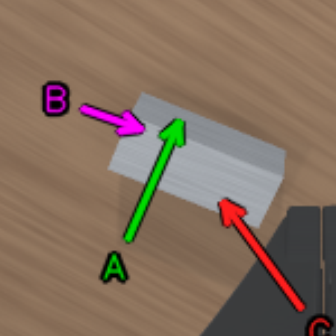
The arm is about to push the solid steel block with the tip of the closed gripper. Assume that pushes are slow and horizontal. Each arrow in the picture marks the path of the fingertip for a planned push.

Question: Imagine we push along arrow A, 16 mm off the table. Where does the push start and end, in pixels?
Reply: From (128, 238) to (178, 123)

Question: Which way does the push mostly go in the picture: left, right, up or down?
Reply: up

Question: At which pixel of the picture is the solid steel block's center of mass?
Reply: (199, 159)

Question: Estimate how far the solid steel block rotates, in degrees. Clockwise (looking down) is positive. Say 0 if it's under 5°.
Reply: 50
